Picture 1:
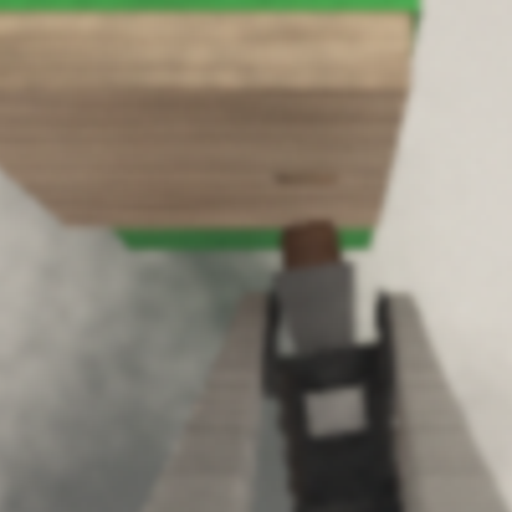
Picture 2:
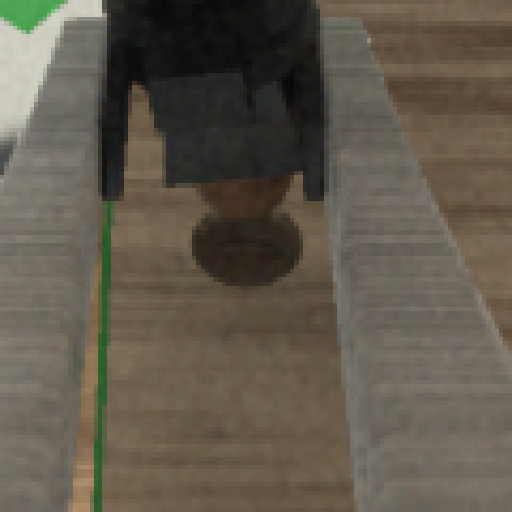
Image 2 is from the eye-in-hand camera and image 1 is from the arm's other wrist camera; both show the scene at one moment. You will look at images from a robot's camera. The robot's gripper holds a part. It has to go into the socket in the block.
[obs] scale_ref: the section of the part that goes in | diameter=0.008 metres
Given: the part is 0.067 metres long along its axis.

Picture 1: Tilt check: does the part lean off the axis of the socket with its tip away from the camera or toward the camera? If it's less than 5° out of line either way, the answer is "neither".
toward
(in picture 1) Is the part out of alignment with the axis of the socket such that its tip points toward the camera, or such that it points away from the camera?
toward
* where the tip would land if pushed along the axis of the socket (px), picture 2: (247,238)
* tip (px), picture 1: (306,222)
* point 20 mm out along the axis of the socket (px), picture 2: (249,75)
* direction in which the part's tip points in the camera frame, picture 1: [-0.15, -0.99, -0.01]
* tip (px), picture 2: (247,192)
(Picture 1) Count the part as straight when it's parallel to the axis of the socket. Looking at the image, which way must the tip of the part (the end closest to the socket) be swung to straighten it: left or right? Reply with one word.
right
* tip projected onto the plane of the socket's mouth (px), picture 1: (306,179)
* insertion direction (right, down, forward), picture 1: [0.00, -1.00, 0.10]
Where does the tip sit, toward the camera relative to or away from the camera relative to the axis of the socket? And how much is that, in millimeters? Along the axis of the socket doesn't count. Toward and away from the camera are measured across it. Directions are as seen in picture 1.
0.6 mm away
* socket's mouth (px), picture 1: (306,179)
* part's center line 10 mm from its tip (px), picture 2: (229,98)
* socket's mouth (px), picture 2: (246,243)
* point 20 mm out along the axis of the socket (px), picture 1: (306,330)
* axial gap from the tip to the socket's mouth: 5.7 mm
